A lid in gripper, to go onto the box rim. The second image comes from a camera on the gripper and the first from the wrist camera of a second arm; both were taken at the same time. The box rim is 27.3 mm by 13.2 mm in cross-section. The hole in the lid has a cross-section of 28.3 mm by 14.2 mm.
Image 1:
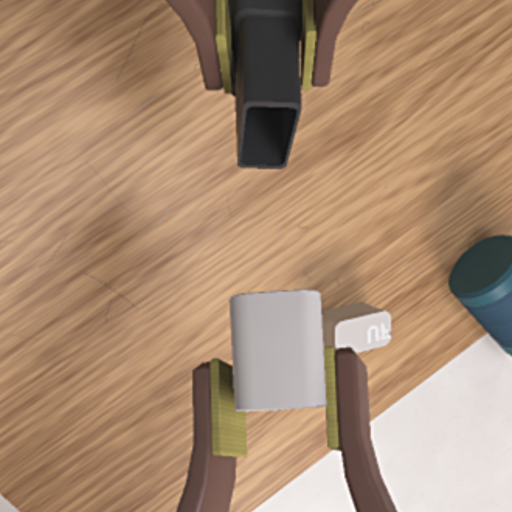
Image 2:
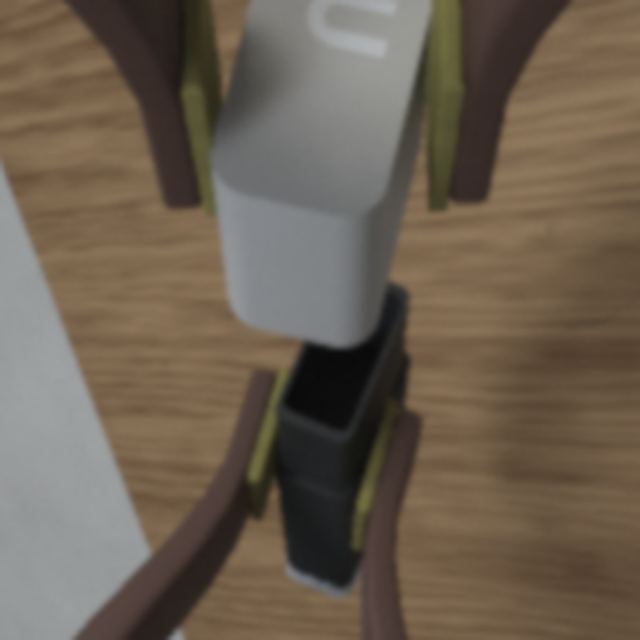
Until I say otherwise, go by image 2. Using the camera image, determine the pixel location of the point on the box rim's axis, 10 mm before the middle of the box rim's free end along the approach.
[342, 319]
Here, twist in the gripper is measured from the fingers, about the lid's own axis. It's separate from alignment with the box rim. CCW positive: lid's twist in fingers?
-14°
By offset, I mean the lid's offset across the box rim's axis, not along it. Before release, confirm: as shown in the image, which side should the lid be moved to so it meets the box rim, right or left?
Right
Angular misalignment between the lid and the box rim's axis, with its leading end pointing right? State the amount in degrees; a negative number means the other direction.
-1
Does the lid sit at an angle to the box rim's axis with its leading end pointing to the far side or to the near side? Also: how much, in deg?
Near side, 5°
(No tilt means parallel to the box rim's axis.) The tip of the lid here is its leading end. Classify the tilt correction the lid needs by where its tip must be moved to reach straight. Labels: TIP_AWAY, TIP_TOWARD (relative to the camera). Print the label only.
TIP_AWAY
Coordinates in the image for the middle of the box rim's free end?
[342, 352]
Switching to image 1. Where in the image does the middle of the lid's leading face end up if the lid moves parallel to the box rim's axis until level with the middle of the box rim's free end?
[269, 124]
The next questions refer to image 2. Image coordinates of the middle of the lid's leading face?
[326, 217]
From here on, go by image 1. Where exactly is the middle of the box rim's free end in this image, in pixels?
[267, 138]
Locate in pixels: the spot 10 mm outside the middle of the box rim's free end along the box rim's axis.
[268, 177]
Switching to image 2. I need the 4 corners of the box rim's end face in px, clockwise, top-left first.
[338, 259], [414, 291], [347, 446], [270, 414]
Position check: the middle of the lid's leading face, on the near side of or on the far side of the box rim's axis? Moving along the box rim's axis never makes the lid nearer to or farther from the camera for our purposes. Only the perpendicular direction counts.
Near side
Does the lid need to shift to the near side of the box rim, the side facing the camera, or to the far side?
far
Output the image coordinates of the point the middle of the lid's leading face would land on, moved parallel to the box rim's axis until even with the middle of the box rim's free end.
[328, 385]
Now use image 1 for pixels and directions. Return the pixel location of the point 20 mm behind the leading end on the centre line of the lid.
[281, 395]
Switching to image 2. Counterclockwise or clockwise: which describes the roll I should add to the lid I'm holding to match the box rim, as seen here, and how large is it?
Clockwise, 10°.
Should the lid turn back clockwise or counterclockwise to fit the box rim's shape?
clockwise
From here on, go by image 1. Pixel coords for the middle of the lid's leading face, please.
[276, 307]
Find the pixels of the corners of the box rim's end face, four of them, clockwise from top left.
[243, 100], [303, 103], [285, 169], [236, 168]
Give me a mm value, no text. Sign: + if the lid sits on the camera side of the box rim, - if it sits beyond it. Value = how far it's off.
6
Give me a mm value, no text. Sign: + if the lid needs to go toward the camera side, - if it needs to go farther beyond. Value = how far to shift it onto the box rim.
-6
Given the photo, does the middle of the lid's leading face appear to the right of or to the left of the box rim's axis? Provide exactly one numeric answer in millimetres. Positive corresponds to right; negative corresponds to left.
1
